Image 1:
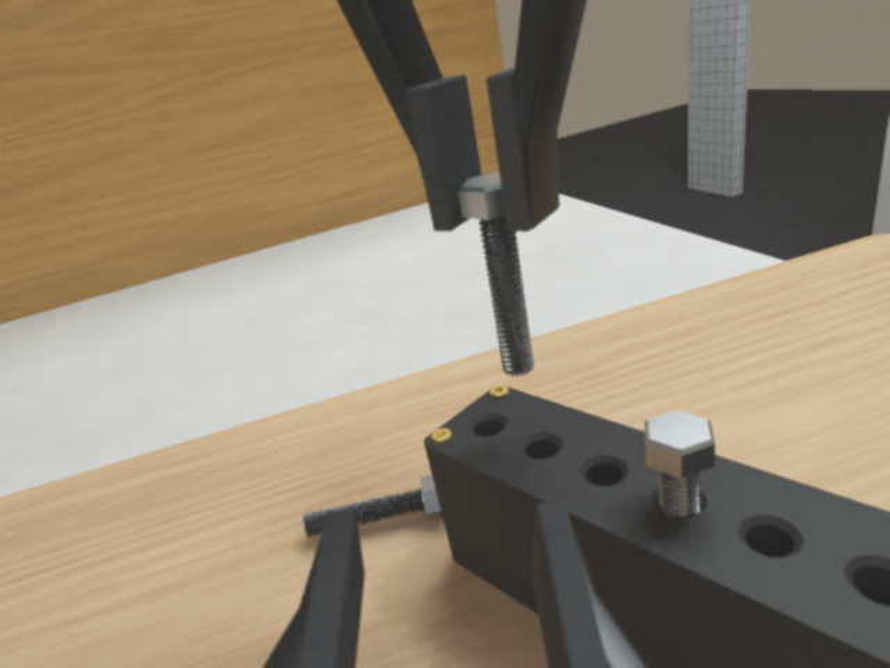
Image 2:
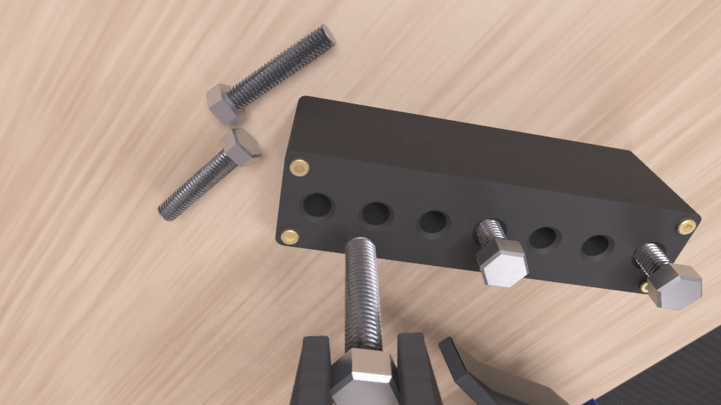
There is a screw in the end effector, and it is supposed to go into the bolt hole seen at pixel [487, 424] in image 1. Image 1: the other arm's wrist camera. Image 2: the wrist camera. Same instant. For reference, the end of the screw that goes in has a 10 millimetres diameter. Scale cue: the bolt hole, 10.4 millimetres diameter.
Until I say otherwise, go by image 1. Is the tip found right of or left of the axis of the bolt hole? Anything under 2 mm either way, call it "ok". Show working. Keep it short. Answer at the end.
Tip at (518, 368), bolt hole at (487, 424)
Gap along the axis ≈ 24.6 mm
Pushed straight in, it lands at (528, 434)
Its miss has a component of 38.5 px right
Scale that way ≈ 3.05 px/mm
Offset = 38.5 / 3.05 = 12.6 mm
Final answer: right
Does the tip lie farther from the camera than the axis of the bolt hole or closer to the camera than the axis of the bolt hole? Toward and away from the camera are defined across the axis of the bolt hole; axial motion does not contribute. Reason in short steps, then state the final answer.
Image 1: tip at (518, 368), bolt hole at (487, 424)
Image 2: tip at (360, 248), bolt hole at (317, 207)
Let g be the gap along the axis, d the offset away from image 1's camera, and s the offset to the right in image 1
s ≈ 12.6 mm
In image 1 it looks 14.9 mm out along the axis: 0.82 g + 0.57 d - 0.02 s = 14.9
In image 2 it looks 11.8 mm out along the axis: 0.54 g - 0.63 d - 0.56 s = 11.8
Solving: g = 24.6 mm, d = -8.8 mm
Final answer: closer
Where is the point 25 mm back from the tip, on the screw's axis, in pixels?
(507, 293)
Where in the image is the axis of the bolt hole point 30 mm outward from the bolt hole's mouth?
(473, 346)
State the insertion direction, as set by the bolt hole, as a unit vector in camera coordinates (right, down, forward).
[0.19, 0.87, 0.46]
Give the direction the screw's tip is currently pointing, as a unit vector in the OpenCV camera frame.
[0.19, 0.87, 0.46]
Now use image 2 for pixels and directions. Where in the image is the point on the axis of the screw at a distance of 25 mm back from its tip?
(362, 301)
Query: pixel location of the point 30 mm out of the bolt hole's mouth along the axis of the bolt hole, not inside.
(312, 259)
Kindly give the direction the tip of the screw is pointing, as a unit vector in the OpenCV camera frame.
[-0.02, -0.53, 0.85]
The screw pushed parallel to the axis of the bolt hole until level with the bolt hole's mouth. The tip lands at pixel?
(358, 207)
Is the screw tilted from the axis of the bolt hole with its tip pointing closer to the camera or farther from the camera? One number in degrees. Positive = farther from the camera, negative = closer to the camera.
0
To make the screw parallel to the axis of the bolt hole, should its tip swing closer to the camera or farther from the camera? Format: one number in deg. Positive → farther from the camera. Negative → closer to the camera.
0
